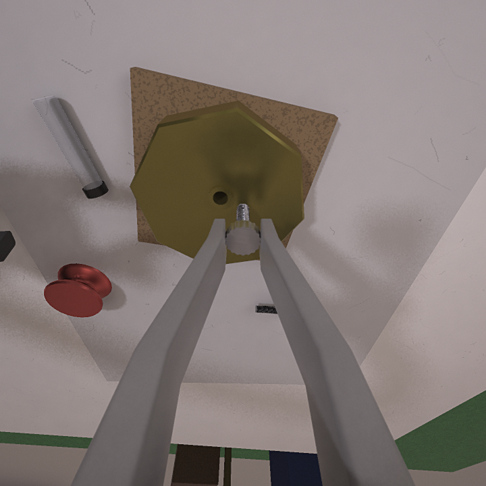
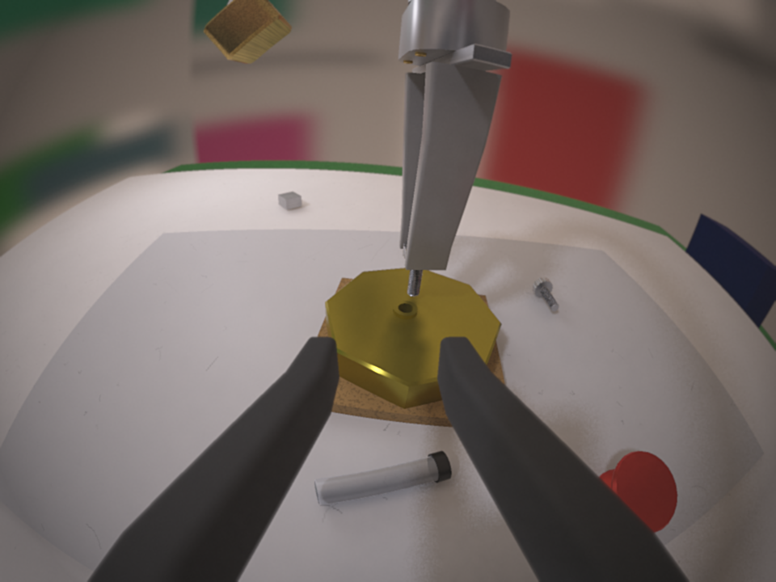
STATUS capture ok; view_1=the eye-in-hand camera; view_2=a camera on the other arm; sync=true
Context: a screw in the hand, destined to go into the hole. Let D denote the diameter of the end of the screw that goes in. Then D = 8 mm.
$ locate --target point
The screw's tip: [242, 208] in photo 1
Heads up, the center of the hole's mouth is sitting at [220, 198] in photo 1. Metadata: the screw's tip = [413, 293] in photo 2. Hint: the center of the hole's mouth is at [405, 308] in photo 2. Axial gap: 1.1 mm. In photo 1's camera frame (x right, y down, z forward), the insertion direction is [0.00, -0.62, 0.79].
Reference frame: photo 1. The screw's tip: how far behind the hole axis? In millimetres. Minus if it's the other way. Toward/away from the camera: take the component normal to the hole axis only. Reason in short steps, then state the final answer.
Photo 1: tip at [242, 208], hole at [220, 198]
Photo 2: tip at [413, 293], hole at [405, 308]
Let g be the gap along the axis, d the offset away from photo 1's camera, and s the offset to the right in photo 1
s ≈ 14.5 mm
In photo 1 it looks 4.3 mm out along the axis: 0.48 g + 0.87 d - 0.08 s = 4.3
In photo 2 it looks 10.1 mm out along the axis: 0.79 g + 0.09 d + 0.61 s = 10.1
Solving: g = 0.9 mm, d = 5.8 mm
Answer: 5.8
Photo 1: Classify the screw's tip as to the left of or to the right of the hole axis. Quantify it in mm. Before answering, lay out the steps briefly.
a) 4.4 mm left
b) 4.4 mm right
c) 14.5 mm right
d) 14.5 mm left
Tip at [242, 208], hole at [220, 198]
Gap along the axis ≈ 1.1 mm
Pushed straight in, it lands at [242, 207]
Its miss has a component of 23.2 px to the right
Scale that way ≈ 1.6 px/mm
Offset = 23.2 / 1.6 = 14.5 mm
Answer: c
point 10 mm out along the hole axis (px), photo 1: [219, 206]
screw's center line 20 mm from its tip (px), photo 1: [242, 226]
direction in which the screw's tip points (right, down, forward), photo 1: [0.00, -0.62, 0.79]
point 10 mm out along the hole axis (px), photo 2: [407, 294]
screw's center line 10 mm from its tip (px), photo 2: [415, 280]
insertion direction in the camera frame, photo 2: [-0.07, 0.81, 0.58]
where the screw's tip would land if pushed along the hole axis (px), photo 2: [413, 294]
